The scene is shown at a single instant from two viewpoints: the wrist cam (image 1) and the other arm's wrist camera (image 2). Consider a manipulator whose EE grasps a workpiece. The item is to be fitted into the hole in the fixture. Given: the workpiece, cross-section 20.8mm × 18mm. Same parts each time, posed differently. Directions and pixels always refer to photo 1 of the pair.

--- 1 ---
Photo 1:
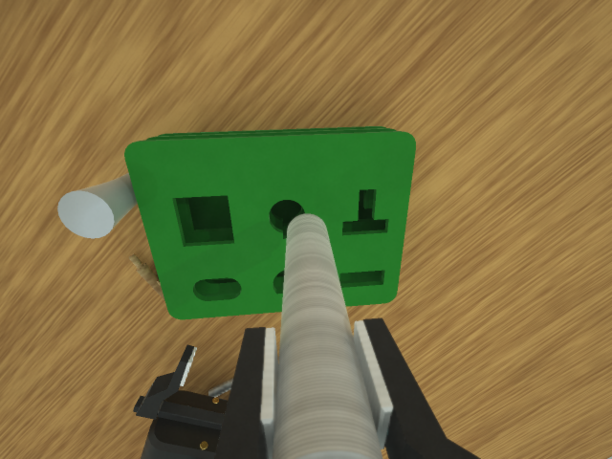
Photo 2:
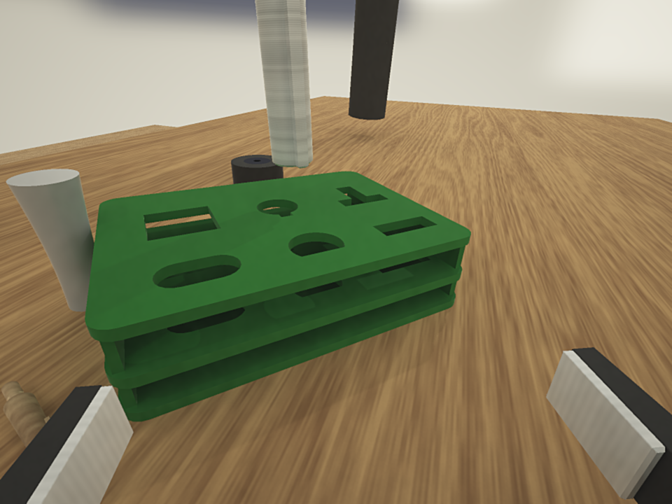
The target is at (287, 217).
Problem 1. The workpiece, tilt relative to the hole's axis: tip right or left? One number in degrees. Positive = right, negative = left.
3
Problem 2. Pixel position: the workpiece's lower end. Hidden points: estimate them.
(306, 231)

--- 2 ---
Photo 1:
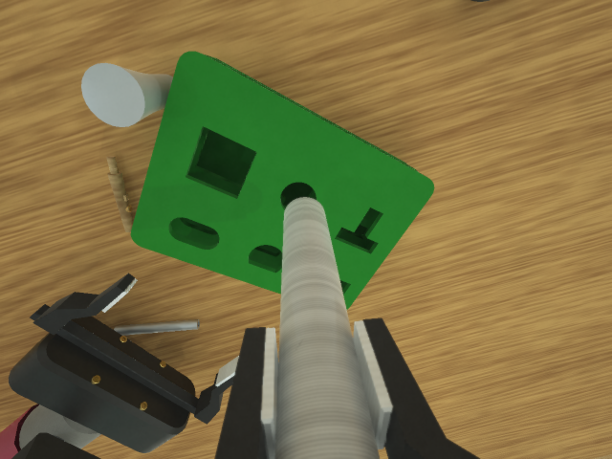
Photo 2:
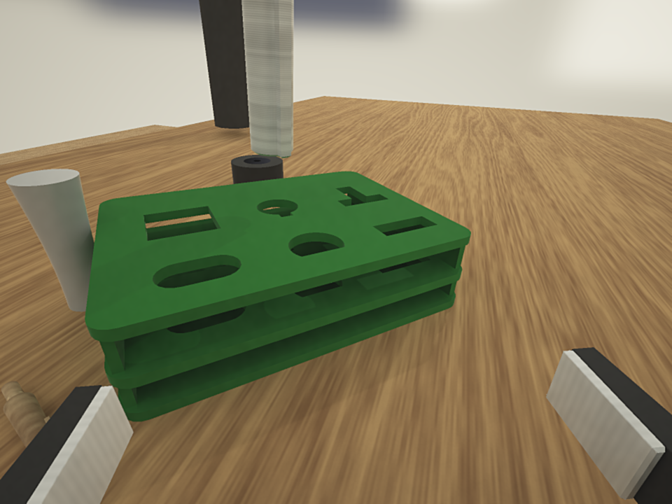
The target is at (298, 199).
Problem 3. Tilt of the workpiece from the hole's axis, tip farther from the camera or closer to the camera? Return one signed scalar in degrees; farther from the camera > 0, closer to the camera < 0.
-3
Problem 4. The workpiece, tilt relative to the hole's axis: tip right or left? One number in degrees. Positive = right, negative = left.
2
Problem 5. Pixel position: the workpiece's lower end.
(304, 214)

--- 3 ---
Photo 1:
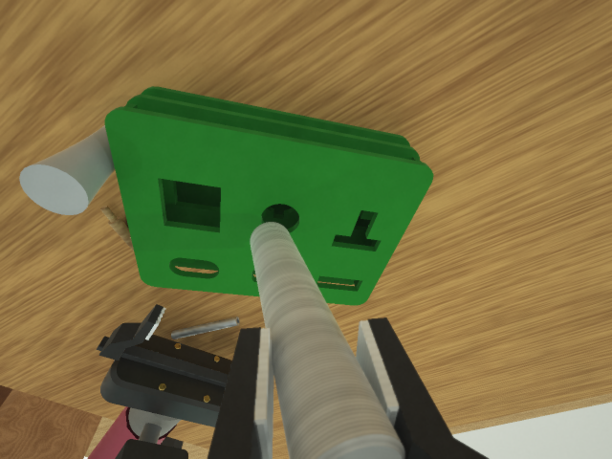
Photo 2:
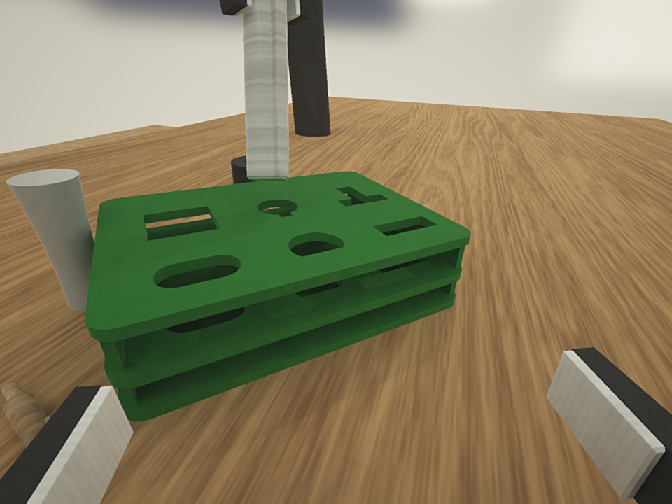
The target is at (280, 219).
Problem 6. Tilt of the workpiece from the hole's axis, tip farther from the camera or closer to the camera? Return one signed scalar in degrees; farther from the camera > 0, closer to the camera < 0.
19
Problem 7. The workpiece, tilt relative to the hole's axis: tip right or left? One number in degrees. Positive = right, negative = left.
-10
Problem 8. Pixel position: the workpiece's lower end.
(270, 239)

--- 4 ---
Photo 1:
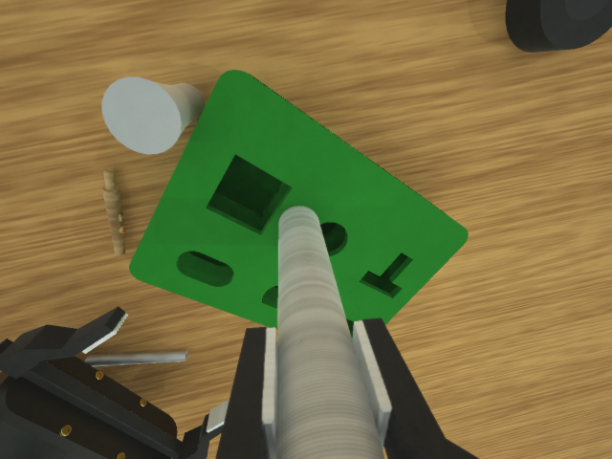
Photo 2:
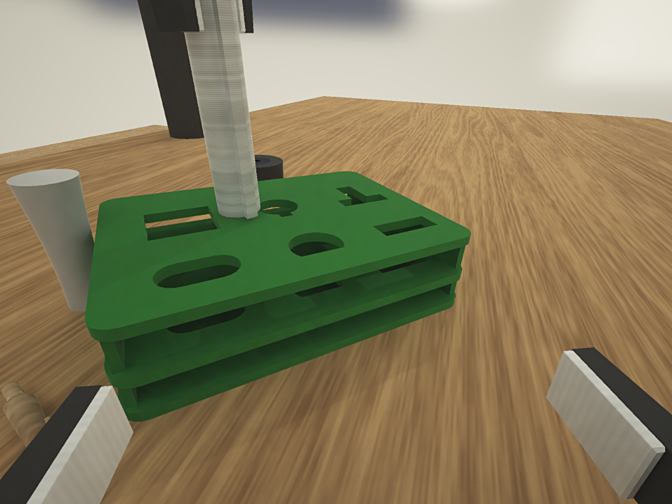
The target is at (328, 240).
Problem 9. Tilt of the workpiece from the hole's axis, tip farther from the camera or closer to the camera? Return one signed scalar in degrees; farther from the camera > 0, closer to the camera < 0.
1
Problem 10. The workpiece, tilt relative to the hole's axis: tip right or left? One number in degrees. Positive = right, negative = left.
3
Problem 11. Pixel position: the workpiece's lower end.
(298, 223)

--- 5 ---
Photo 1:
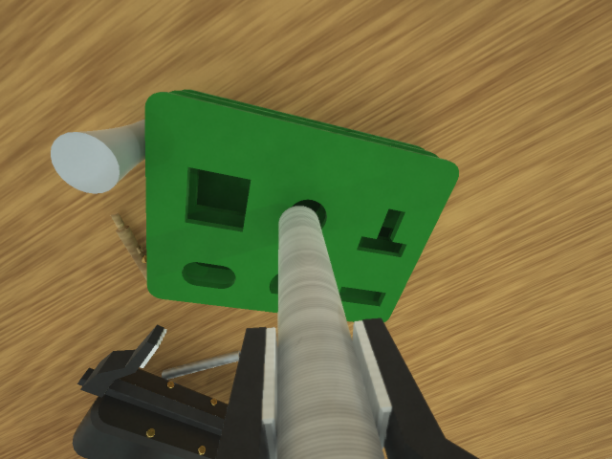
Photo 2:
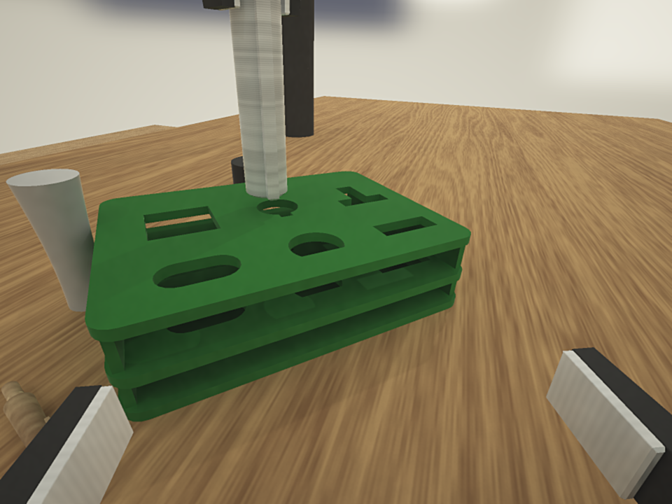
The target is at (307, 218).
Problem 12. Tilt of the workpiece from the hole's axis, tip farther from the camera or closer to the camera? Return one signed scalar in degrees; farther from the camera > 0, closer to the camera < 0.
0
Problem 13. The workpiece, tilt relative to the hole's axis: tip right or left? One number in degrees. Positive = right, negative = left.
0
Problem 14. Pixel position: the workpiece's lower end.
(298, 223)
